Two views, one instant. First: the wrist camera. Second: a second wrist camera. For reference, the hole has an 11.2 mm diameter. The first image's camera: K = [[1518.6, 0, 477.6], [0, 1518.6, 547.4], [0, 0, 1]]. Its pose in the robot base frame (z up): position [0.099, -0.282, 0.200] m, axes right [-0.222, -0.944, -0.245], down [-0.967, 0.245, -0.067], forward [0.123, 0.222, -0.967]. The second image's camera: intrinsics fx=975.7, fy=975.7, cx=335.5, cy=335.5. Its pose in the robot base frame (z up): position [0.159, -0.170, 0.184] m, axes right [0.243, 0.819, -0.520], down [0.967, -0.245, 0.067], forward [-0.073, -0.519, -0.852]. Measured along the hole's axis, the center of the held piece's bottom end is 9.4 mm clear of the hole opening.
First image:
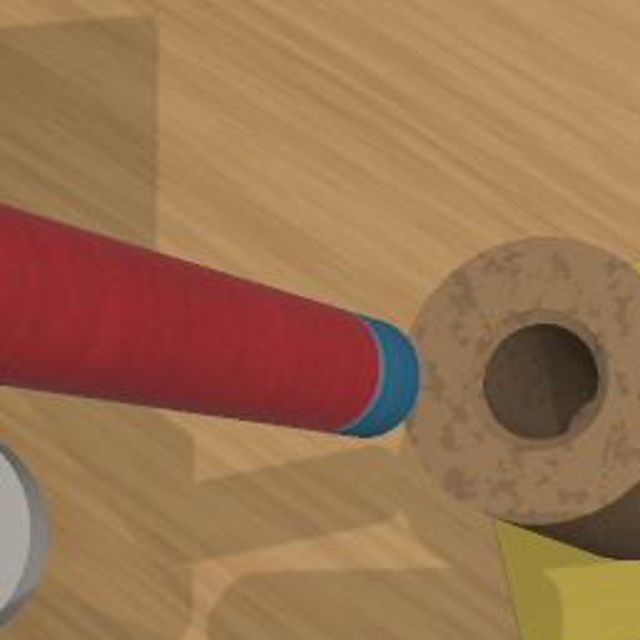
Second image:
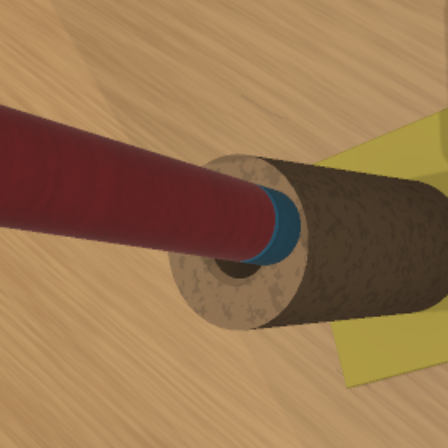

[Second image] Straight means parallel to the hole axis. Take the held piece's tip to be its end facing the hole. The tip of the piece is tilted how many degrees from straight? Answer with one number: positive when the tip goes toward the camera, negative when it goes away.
-8°
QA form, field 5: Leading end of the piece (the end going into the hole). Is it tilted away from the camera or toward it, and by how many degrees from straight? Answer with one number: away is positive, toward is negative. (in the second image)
8°
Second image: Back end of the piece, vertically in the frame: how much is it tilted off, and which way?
4°, up
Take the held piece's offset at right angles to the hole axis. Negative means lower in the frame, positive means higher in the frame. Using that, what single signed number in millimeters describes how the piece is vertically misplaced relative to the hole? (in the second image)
+2 mm
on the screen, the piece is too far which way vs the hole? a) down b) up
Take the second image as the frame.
b
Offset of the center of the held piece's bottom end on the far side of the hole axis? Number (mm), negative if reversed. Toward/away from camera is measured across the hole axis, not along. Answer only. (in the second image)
-13
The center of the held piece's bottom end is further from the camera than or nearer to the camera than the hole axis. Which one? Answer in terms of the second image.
nearer
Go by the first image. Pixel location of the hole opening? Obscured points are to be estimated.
[537, 379]
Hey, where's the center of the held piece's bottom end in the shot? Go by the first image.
[371, 379]
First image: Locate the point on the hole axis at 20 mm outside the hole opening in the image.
[487, 337]
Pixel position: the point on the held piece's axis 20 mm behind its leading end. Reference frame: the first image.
[256, 353]
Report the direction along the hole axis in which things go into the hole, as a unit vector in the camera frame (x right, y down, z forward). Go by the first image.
[0.25, 0.07, 0.97]
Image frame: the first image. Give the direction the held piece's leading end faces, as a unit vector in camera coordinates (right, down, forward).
[0.39, 0.00, 0.92]
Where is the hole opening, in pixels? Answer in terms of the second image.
[234, 243]
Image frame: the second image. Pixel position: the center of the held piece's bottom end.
[269, 227]
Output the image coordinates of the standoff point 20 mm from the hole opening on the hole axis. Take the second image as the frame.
[147, 240]
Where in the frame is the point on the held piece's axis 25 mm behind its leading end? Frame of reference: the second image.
[173, 206]
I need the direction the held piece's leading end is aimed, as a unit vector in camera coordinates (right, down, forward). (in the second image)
[0.39, 0.00, 0.92]
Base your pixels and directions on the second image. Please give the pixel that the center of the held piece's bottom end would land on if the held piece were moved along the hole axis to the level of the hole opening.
[306, 229]
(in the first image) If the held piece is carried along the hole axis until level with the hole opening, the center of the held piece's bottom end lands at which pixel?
[401, 396]
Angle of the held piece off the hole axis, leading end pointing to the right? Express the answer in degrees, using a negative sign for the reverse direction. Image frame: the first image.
9
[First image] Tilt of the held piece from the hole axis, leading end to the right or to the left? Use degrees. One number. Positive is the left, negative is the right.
-9
